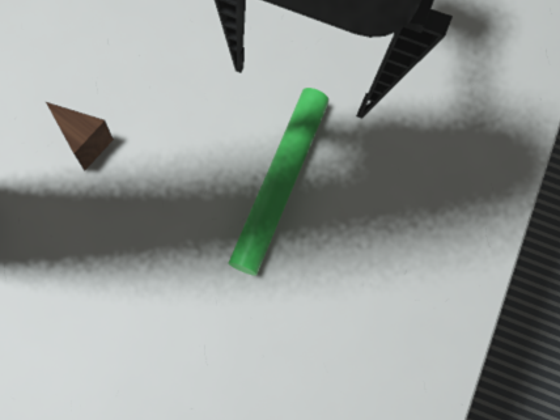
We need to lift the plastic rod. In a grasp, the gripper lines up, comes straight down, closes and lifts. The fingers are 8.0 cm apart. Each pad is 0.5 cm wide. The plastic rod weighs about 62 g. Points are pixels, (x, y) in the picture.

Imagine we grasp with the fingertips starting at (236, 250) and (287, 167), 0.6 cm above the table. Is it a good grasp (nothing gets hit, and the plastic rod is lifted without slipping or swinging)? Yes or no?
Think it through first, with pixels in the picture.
Way in: a finger hits the plastic rod at (288, 158).
Answer: No
